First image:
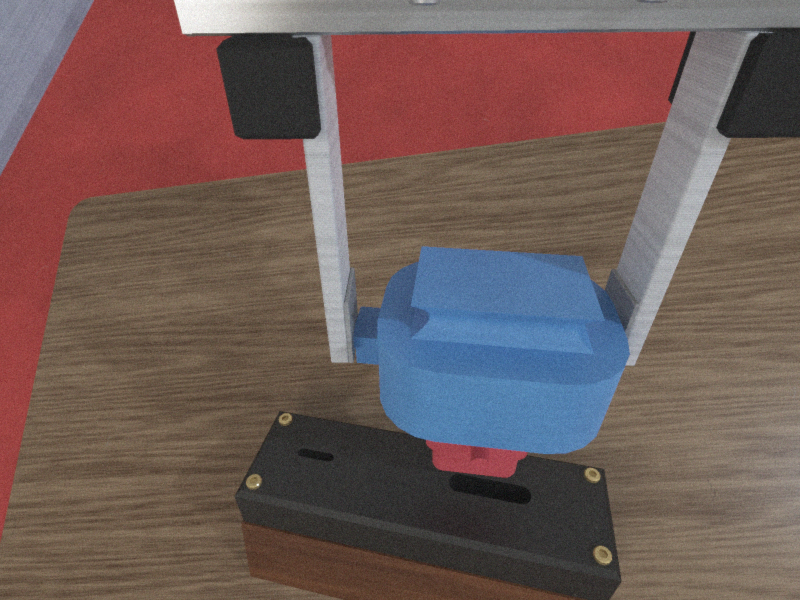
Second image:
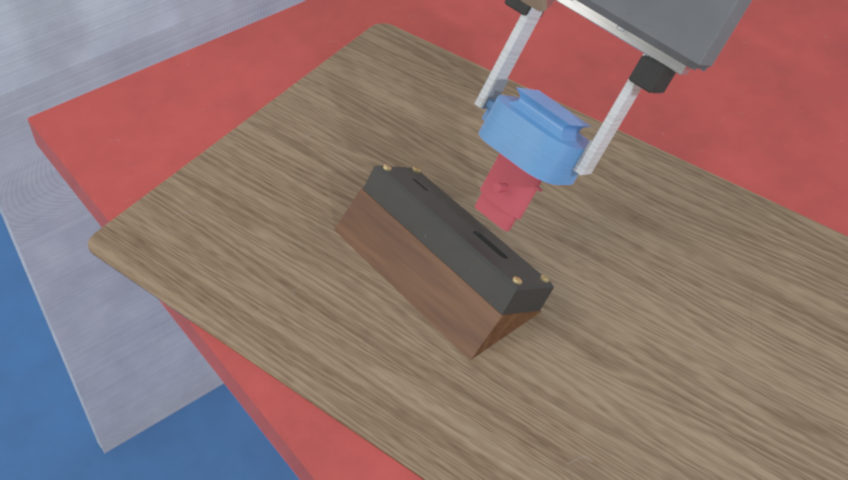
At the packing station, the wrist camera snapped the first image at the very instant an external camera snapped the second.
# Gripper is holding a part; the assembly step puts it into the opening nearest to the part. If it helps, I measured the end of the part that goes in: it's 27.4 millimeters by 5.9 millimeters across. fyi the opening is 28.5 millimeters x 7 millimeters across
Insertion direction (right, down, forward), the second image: [-0.44, 0.82, 0.37]
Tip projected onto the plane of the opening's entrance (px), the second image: (480,238)
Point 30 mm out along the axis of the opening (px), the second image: (514,202)
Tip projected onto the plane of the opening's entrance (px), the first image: (469,489)
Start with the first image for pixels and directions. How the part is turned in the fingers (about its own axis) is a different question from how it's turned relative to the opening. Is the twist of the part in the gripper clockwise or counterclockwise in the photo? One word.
clockwise
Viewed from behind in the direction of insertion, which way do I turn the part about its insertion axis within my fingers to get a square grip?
Anticlockwise
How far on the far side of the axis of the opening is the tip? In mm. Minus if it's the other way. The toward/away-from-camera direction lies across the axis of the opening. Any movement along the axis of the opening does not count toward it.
-2
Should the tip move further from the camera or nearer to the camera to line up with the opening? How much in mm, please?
2 mm further
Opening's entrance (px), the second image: (490,244)
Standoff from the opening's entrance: 14 mm
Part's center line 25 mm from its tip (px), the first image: (480,418)
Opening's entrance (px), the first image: (489,488)
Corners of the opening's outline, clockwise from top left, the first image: (450,472), (530,487), (530,506), (448,489)
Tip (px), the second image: (491,218)
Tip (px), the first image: (472,466)
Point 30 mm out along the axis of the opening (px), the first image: (500,435)
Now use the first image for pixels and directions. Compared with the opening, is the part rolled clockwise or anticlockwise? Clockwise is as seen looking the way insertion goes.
Anticlockwise
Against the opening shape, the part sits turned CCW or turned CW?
CCW
